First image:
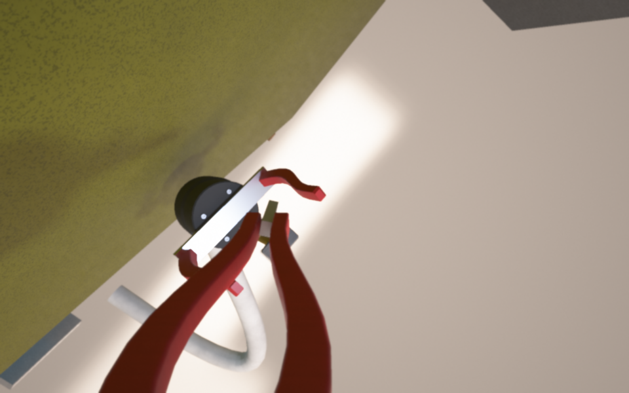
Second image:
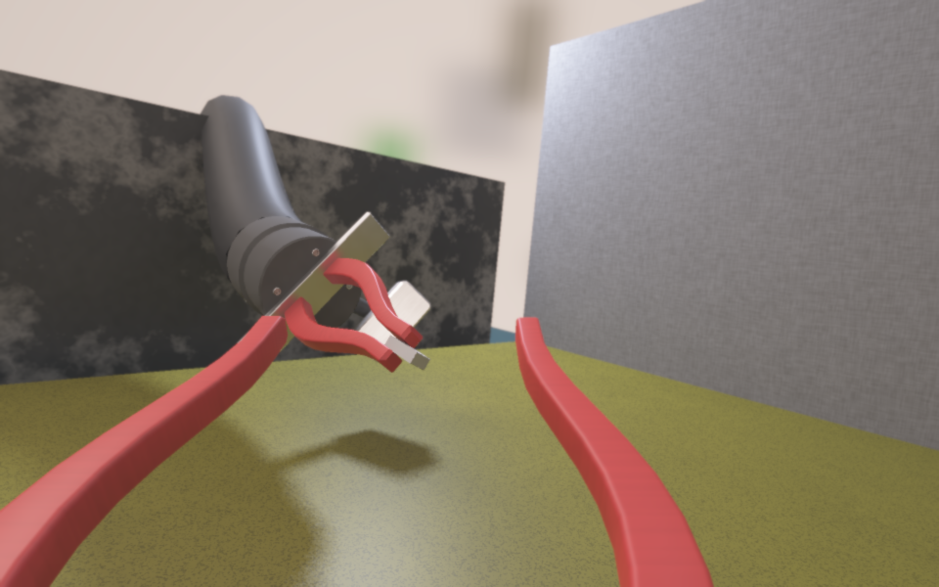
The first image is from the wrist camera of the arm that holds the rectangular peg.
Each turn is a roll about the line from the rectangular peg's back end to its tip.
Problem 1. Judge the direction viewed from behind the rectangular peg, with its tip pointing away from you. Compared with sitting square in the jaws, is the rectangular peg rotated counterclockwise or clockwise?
clockwise
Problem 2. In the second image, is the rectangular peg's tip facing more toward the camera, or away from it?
toward
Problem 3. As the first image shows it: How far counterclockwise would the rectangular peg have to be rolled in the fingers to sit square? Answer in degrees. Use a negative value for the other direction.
13
